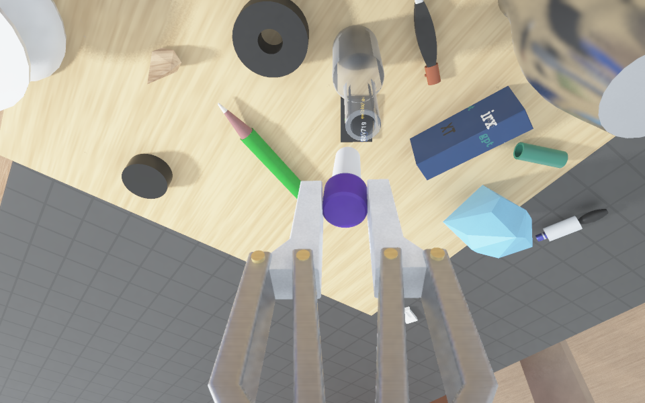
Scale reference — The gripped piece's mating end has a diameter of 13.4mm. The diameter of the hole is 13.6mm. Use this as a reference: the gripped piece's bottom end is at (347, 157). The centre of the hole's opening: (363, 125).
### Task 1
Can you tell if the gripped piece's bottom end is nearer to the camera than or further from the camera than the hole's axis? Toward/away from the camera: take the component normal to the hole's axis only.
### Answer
further
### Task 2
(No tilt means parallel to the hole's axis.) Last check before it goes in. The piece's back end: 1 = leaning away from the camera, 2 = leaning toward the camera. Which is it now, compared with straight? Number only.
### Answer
2
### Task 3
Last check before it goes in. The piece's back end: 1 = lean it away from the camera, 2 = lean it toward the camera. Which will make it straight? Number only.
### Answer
1
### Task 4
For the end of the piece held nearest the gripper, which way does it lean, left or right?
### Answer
left
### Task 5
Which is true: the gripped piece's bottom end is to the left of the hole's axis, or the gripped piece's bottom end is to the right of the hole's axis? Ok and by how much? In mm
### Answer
8.9 mm left
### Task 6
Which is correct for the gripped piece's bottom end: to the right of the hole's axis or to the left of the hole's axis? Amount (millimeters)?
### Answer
8.9 mm left
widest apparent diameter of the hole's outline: 26 px
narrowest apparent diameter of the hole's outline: 22 px
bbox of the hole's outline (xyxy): [350, 114, 375, 136]
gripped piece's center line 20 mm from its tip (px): (346, 180)
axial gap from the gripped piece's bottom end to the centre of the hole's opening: 26.5 mm
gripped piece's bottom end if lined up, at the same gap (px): (365, 154)
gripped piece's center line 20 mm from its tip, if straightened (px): (348, 183)
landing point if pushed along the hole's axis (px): (346, 129)
